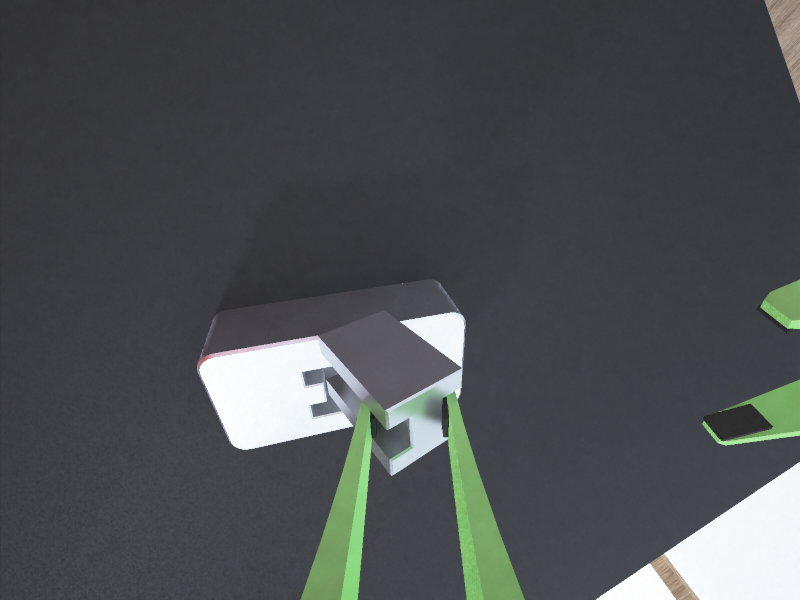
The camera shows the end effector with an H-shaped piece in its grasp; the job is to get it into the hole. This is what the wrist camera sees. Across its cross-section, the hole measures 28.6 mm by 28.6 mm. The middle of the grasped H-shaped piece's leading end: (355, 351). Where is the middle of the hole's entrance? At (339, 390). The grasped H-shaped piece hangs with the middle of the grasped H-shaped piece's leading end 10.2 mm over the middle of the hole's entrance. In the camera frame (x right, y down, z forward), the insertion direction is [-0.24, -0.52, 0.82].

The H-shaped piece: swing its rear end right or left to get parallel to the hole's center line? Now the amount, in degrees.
left, 21.4°
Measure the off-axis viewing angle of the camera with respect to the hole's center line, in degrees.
44.5°
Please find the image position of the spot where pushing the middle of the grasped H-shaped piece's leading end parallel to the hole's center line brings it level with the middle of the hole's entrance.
(352, 336)
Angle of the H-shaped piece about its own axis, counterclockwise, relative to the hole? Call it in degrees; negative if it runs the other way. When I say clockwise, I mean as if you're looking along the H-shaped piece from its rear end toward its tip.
-0.7
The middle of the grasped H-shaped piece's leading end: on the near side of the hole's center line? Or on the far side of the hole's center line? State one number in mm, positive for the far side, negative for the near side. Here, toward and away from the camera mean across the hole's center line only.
-29
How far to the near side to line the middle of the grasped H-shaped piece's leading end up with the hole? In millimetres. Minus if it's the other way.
-29
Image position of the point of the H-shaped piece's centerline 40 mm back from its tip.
(417, 413)
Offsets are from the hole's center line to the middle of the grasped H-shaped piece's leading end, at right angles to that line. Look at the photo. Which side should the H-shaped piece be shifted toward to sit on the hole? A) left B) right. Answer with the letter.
A
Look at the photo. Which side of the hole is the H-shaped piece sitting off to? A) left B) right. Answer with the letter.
B
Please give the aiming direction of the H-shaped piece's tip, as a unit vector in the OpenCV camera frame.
[-0.58, -0.39, 0.72]
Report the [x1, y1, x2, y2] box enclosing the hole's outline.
[304, 361, 372, 416]
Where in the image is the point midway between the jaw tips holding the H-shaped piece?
(409, 396)
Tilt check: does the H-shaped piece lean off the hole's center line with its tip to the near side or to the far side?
far side
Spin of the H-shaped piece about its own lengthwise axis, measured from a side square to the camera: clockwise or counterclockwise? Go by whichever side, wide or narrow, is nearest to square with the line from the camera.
clockwise
